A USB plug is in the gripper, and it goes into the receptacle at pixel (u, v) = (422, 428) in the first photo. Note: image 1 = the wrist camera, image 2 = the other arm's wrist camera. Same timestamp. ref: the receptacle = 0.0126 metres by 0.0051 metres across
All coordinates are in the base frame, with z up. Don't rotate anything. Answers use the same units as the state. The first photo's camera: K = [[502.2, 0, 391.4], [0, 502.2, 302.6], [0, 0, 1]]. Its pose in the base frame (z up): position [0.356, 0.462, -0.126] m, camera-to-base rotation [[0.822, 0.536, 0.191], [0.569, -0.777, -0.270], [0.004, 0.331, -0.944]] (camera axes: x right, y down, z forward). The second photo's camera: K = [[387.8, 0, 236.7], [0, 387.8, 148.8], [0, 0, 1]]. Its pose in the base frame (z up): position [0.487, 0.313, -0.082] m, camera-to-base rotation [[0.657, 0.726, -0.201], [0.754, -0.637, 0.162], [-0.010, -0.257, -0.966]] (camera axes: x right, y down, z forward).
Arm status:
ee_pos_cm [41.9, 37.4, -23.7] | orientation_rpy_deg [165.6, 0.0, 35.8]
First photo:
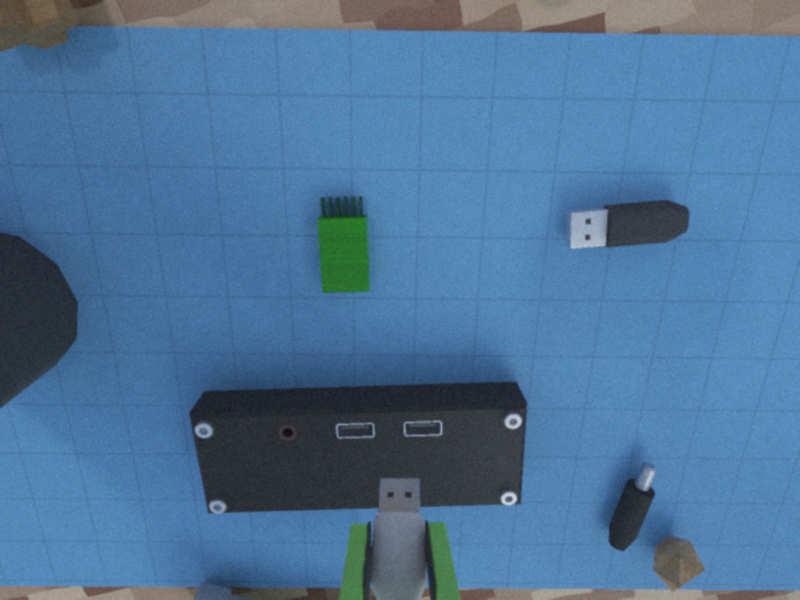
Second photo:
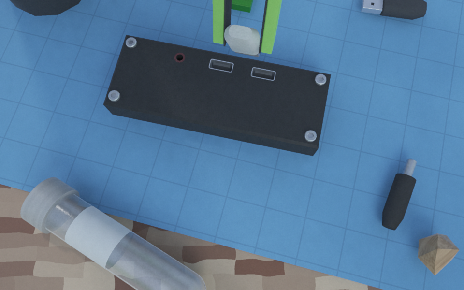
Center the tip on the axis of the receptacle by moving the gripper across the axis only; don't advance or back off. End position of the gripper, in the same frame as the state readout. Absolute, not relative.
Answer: [42.5, 38.1, -23.7]

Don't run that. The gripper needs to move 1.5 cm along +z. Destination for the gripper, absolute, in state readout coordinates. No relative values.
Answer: [41.9, 37.4, -22.2]

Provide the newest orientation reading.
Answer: [165.6, 0.0, 35.8]
